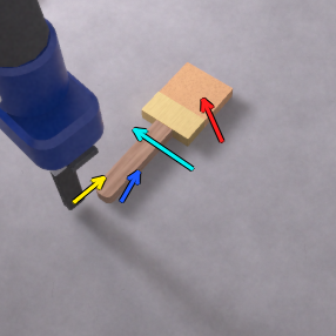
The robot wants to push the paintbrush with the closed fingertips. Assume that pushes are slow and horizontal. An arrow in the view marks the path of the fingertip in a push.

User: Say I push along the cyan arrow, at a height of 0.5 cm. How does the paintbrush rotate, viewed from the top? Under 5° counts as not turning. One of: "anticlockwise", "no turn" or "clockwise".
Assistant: clockwise
